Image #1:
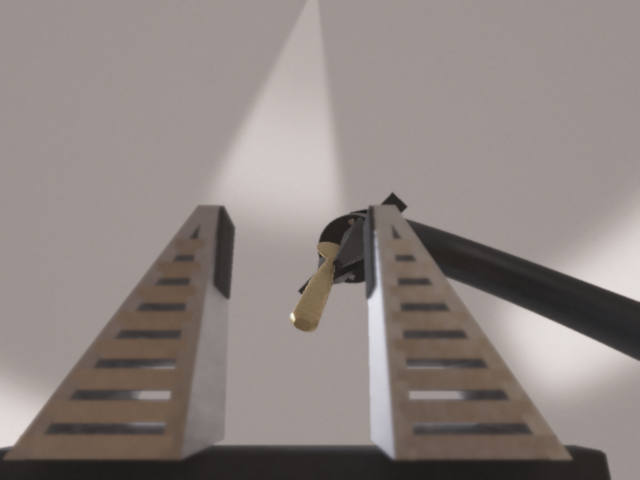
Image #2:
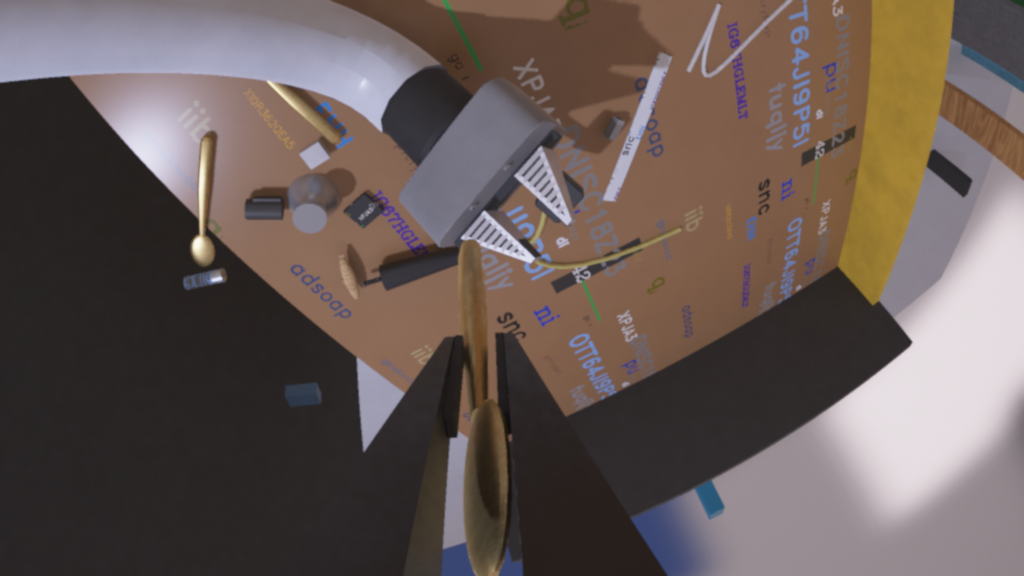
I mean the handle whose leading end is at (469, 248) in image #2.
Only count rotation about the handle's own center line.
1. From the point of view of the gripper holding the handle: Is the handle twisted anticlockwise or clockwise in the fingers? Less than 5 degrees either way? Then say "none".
Clockwise
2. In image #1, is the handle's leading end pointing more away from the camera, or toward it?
Toward
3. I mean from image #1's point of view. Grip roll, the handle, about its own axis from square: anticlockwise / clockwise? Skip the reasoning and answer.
Anticlockwise
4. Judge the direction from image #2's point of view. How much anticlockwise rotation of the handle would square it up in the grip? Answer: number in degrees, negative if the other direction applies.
20
